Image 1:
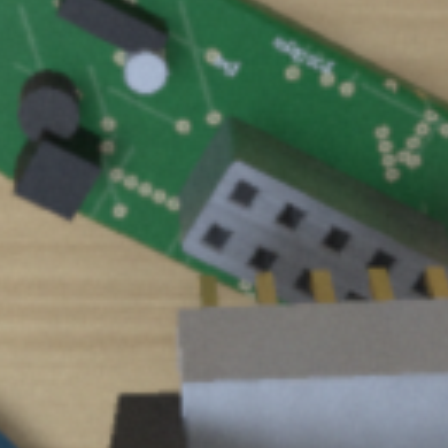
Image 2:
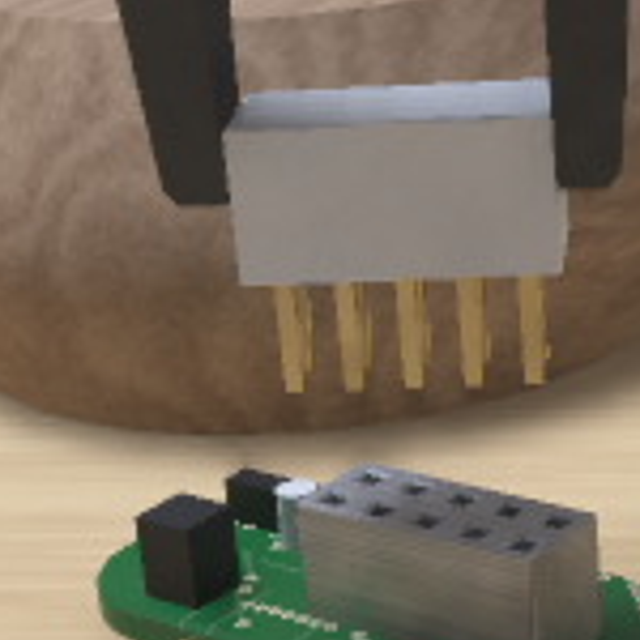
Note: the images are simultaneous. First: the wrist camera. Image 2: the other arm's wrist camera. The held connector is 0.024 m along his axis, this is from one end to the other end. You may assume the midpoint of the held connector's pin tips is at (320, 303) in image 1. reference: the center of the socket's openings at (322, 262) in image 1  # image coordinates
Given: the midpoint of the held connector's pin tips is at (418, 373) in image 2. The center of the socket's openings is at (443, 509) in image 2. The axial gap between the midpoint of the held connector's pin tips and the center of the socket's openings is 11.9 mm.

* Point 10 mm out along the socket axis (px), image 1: (333, 311)
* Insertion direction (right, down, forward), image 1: [-0.01, -0.52, 0.85]
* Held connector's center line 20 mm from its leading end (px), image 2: (397, 145)
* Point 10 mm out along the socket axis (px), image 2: (434, 402)
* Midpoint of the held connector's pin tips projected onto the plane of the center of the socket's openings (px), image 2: (429, 500)
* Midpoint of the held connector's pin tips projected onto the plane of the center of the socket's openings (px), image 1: (308, 245)
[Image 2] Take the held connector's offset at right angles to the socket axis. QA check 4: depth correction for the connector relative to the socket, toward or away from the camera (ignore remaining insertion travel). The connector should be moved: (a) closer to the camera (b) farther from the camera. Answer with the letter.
a
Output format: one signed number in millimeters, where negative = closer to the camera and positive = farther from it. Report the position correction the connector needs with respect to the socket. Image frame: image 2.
-2
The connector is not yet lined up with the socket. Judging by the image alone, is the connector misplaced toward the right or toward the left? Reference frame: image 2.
Toward the left
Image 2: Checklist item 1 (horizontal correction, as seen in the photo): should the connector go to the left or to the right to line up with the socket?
Right
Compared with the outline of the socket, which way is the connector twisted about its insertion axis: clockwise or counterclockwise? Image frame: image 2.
It's twisted counterclockwise.
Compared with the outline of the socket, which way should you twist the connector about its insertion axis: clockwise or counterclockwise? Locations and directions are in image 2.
Twist it clockwise.
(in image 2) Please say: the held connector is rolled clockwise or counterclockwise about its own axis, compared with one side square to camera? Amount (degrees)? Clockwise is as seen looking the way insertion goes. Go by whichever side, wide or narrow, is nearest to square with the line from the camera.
Clockwise, 8 deg
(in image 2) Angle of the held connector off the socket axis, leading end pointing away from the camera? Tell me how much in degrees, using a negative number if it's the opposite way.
0
